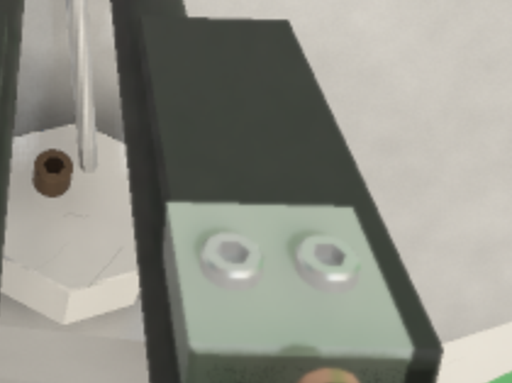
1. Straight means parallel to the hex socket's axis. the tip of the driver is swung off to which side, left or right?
right

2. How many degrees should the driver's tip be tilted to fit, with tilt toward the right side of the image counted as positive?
-9°

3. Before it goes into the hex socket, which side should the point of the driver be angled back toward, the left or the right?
It should be angled back toward the left.

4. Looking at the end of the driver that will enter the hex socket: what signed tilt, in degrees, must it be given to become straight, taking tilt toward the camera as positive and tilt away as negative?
2°

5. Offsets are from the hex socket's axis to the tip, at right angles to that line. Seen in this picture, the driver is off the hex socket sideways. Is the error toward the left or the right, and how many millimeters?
Toward the right, 8.8 mm

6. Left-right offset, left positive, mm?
-8.8 mm

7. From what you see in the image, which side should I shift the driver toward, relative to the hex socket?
The left
